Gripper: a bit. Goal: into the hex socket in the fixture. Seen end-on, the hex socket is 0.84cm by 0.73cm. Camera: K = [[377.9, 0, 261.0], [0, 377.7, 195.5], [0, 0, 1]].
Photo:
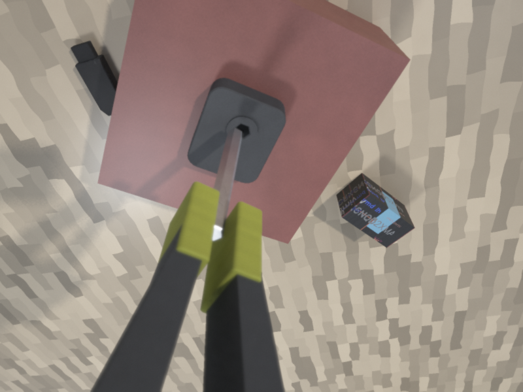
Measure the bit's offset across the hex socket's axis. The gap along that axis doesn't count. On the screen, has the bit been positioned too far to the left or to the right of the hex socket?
It has been positioned too far to the left.
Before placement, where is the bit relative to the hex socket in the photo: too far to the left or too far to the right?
It's too far to the left.
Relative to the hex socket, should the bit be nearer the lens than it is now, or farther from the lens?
Farther
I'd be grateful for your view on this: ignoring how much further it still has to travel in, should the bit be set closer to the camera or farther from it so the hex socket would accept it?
farther
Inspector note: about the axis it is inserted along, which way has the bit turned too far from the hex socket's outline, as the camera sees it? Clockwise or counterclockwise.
clockwise
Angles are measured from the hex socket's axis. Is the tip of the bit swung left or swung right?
It's swung right.
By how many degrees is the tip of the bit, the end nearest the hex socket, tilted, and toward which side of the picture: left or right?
3° to the right
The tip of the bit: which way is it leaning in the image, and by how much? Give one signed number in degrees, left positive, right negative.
-3°
